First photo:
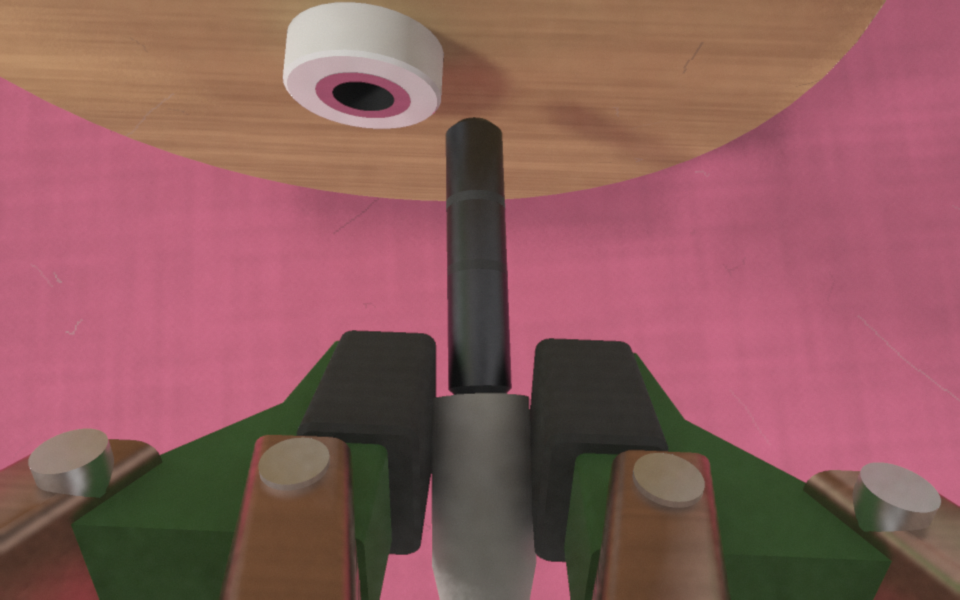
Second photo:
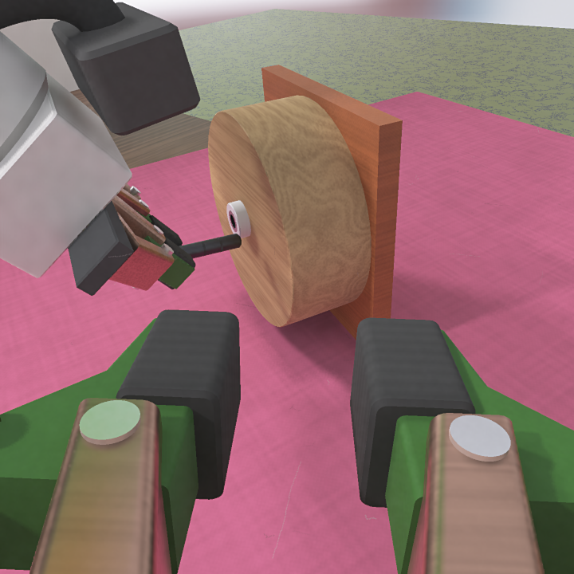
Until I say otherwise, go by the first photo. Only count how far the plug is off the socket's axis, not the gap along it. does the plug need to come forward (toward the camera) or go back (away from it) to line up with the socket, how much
forward, 2 mm
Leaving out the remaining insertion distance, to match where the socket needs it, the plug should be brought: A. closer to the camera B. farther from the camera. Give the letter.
A
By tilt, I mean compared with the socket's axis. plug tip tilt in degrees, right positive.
-3
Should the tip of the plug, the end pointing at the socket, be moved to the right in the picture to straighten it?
Yes
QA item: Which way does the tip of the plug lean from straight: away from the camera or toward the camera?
The tip leans 6° away from the camera.
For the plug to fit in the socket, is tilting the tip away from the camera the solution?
No
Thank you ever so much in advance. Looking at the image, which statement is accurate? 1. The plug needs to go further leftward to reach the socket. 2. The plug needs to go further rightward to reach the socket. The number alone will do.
1
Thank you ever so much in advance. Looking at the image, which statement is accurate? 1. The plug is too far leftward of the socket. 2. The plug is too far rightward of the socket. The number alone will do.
2
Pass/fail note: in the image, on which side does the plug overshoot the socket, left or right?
Right
